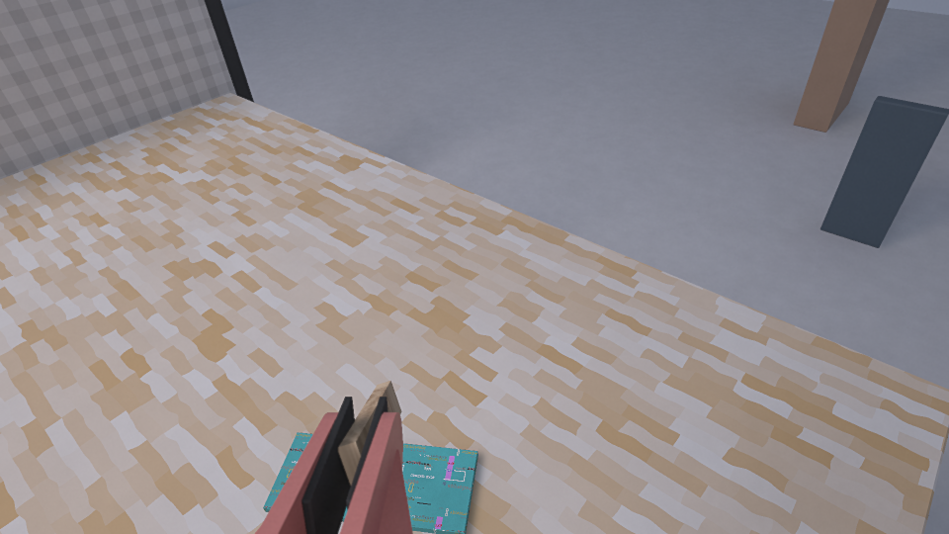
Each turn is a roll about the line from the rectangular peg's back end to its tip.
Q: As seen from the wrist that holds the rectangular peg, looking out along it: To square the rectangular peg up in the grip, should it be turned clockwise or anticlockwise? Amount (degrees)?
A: 17.6 degrees clockwise
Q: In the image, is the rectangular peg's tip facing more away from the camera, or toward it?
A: Away
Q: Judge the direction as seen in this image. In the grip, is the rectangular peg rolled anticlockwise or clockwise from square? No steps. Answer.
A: Anticlockwise
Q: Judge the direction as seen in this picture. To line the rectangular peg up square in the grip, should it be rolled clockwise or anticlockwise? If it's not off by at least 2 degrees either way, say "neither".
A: Clockwise
